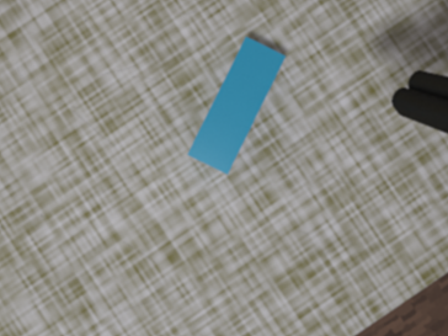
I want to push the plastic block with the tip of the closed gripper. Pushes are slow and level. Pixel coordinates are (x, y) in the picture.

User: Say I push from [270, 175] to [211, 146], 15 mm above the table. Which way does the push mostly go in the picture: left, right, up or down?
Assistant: left

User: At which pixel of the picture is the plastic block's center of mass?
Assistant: [236, 105]

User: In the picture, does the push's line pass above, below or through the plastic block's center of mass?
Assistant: Below it

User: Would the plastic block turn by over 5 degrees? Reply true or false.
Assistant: true
